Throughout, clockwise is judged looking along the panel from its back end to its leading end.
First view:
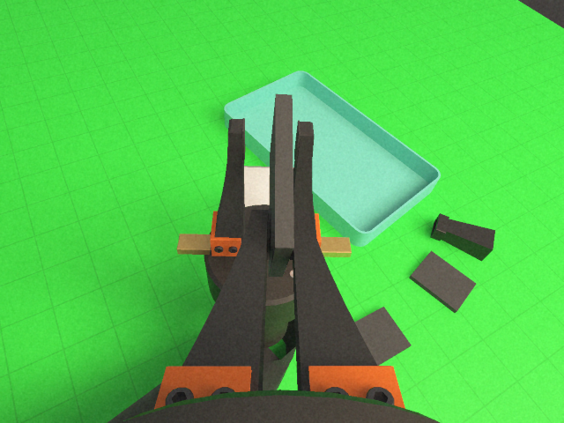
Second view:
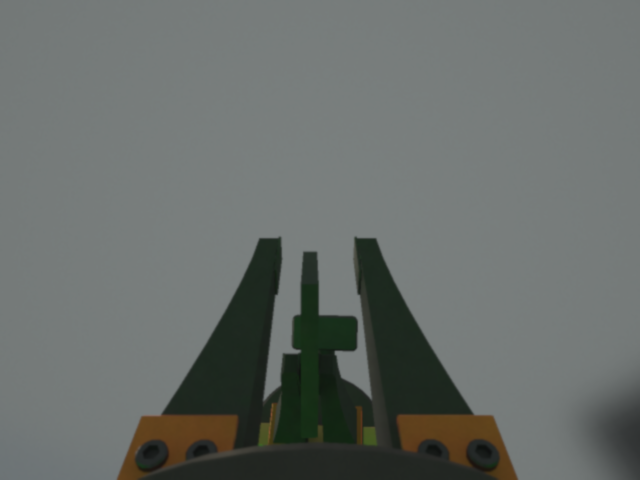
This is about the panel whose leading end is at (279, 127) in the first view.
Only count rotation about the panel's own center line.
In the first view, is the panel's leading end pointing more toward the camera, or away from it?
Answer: away
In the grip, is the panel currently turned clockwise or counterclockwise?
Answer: clockwise
